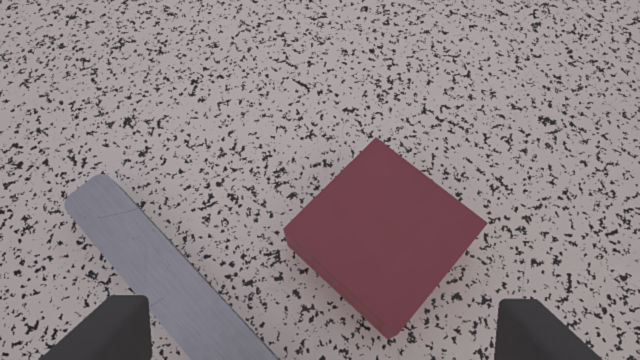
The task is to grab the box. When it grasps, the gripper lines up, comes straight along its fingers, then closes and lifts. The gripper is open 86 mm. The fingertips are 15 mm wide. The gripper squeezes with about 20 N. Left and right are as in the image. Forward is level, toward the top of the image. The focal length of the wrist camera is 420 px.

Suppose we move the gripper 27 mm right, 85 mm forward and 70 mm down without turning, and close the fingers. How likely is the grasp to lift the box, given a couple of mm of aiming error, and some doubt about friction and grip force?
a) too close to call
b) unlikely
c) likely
b

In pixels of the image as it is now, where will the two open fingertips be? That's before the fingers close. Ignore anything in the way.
(289, 156) and (466, 157)

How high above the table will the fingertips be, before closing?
22 mm

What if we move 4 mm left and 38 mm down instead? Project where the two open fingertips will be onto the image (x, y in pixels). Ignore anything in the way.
(181, 338) and (440, 341)
